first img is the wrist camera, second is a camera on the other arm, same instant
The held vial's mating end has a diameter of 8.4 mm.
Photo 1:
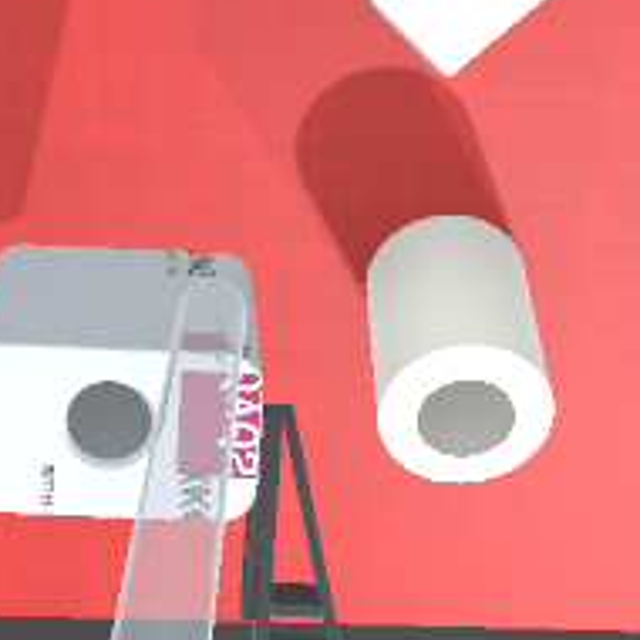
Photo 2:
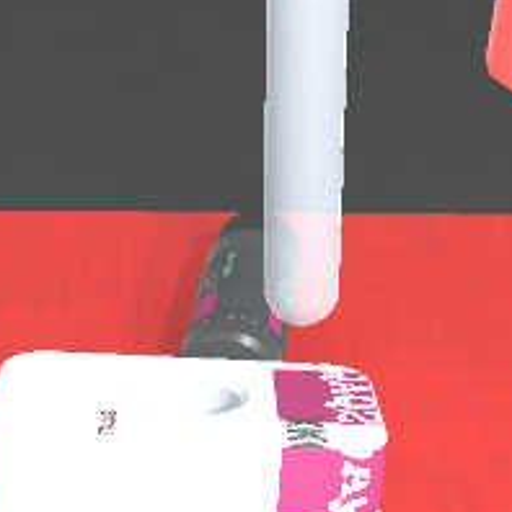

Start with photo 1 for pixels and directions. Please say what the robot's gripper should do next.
Swing the held vial's tail end 4° right and 5° towards the camera, pivoting on its tip. Shift the held vial 12.7 mm left and 17.9 mm away from the camera. Then push it straight in.
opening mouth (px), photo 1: (108, 423)
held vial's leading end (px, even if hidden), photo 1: (214, 300)
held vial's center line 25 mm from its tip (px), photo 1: (201, 384)
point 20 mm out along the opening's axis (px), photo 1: (101, 485)
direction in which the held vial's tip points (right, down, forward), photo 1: [0.10, -0.46, 0.88]
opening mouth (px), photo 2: (188, 391)
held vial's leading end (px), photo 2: (301, 321)
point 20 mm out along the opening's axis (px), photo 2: (197, 203)
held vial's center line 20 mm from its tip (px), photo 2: (304, 153)
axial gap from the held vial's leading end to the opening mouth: 2.2 mm
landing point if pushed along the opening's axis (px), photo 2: (299, 339)
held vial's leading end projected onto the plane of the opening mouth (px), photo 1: (214, 295)
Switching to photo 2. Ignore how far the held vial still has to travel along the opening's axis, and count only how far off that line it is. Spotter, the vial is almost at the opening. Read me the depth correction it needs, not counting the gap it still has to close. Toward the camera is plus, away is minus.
+18.5 mm
